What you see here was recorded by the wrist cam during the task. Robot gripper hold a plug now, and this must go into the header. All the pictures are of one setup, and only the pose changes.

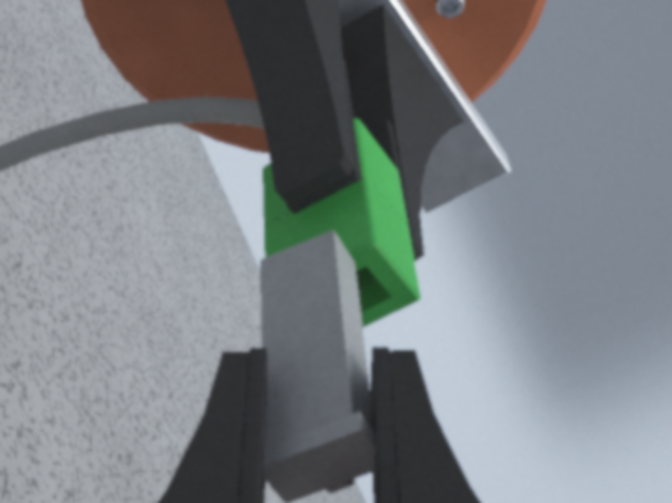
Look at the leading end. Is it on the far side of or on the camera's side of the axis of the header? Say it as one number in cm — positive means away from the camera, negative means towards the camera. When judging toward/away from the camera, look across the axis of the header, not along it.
-0.75

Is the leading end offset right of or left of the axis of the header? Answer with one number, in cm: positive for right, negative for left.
-0.37

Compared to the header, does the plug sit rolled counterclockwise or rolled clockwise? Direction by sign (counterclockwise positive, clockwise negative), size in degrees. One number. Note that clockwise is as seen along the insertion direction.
-6.0

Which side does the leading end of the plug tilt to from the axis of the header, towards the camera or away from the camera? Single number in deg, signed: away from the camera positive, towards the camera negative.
0.0
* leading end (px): [307, 259]
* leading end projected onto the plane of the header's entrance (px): [307, 254]
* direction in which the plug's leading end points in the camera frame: [-0.09, -0.56, 0.82]

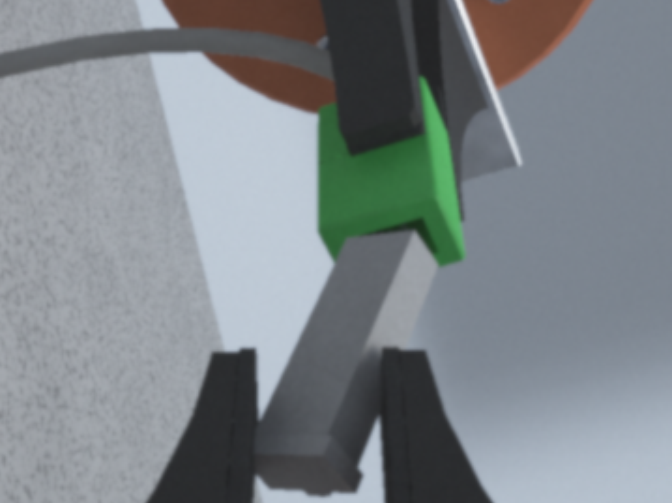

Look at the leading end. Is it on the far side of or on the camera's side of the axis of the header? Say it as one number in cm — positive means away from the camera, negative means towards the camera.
-0.62

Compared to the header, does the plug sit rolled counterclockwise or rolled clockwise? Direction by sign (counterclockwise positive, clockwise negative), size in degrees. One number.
9.5

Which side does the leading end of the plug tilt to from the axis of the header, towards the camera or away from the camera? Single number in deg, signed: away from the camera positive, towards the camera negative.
-7.6
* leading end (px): [393, 249]
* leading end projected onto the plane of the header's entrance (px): [389, 206]
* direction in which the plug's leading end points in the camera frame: [0.34, -0.65, 0.68]

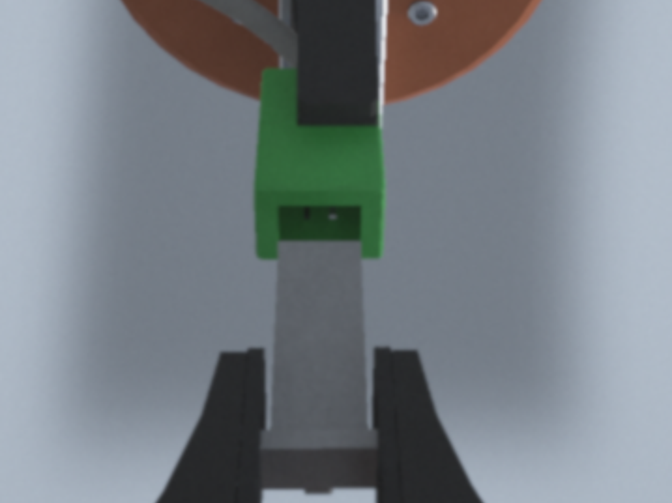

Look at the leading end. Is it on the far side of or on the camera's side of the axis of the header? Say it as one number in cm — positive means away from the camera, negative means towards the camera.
0.00

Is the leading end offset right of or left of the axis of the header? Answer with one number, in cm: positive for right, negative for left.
0.00

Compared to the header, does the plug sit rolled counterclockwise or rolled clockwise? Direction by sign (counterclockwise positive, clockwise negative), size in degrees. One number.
0.0

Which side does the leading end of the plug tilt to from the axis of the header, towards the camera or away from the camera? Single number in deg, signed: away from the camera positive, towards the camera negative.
0.0
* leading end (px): [319, 257]
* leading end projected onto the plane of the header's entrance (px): [319, 225]
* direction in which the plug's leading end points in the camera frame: [-0.03, -0.57, 0.82]

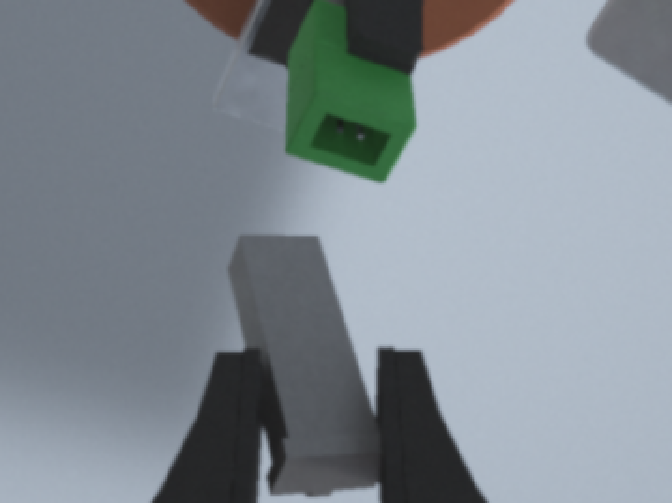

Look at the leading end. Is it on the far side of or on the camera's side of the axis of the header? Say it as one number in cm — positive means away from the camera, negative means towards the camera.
-0.64

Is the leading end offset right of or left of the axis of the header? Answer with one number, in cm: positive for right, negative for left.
-0.93

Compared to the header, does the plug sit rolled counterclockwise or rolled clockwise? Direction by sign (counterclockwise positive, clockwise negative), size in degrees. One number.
6.3

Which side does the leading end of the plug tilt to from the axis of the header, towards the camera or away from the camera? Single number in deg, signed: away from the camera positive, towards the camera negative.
-5.7
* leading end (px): [272, 250]
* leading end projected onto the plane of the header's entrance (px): [280, 101]
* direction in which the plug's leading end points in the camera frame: [-0.26, -0.64, 0.73]

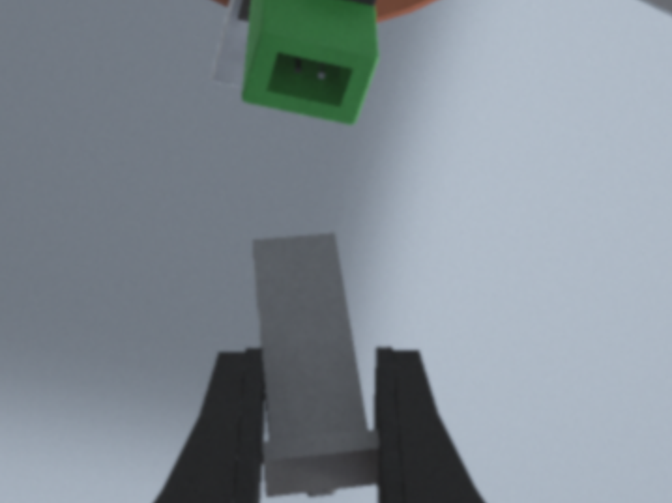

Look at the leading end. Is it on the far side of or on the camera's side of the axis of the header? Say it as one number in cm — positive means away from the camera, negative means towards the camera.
0.75

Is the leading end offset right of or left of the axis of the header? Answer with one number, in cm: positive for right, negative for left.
-0.14

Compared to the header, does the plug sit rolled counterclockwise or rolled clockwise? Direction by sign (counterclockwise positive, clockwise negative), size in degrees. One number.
14.8

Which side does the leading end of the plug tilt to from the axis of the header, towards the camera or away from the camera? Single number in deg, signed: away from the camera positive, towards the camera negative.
-3.5
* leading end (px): [293, 251]
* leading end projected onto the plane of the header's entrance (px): [297, 128]
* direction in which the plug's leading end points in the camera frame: [-0.14, -0.62, 0.77]

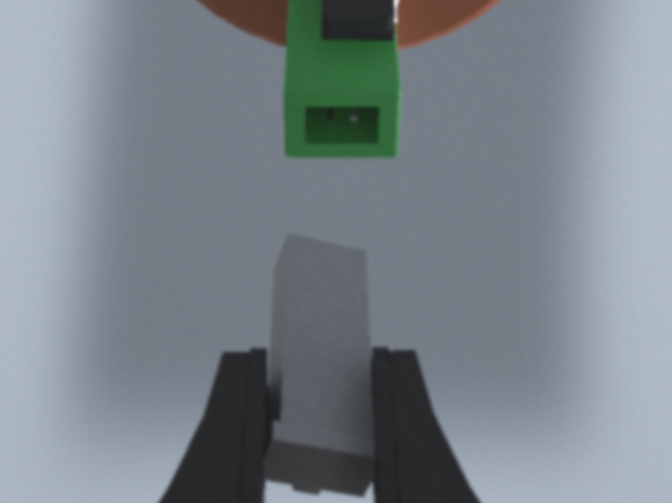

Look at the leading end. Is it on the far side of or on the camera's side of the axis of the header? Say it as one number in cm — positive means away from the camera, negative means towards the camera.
0.00

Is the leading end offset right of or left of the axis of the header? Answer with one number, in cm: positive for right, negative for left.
-0.27

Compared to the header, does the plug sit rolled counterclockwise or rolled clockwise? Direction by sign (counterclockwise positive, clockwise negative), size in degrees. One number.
-17.0

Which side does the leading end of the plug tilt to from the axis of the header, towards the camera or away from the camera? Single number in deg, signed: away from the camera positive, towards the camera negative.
0.0
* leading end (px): [319, 257]
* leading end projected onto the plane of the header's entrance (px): [321, 125]
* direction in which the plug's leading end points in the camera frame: [-0.03, -0.57, 0.82]

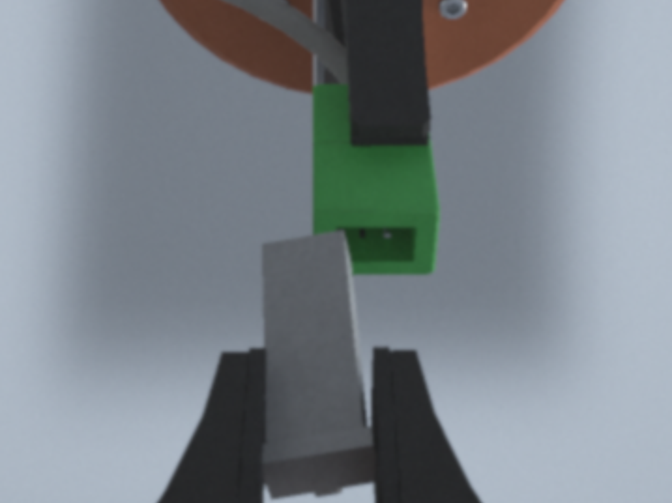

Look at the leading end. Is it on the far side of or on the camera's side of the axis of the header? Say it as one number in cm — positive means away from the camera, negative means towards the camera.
-0.69

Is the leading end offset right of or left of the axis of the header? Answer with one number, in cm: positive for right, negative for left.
-0.79

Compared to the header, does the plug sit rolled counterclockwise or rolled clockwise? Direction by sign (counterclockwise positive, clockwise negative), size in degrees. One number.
10.0

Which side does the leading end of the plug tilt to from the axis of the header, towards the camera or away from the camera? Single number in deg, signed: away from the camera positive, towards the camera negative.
0.1
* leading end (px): [306, 251]
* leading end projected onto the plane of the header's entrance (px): [306, 205]
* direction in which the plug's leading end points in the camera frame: [-0.09, -0.62, 0.78]

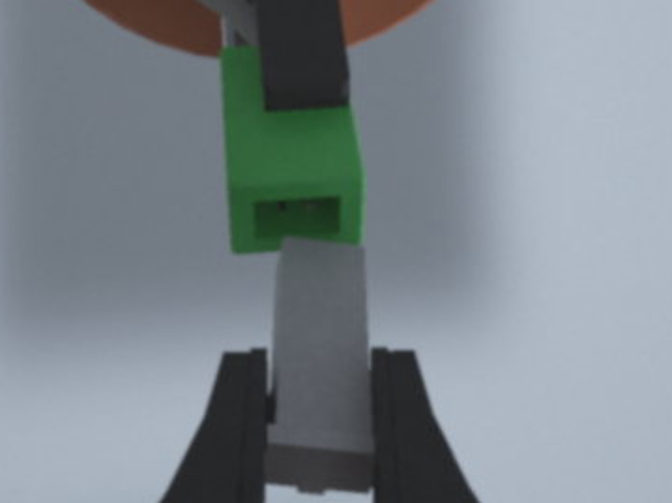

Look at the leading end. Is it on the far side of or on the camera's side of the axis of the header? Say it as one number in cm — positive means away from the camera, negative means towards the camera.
0.46

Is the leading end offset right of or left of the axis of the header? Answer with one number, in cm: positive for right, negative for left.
0.19

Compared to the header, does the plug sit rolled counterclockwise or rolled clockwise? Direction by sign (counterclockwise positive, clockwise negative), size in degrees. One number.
-10.4

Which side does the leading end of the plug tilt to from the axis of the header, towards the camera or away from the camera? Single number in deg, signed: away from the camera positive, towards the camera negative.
5.6
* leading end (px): [319, 257]
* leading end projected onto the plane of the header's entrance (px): [317, 243]
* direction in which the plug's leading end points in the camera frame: [-0.03, -0.57, 0.82]
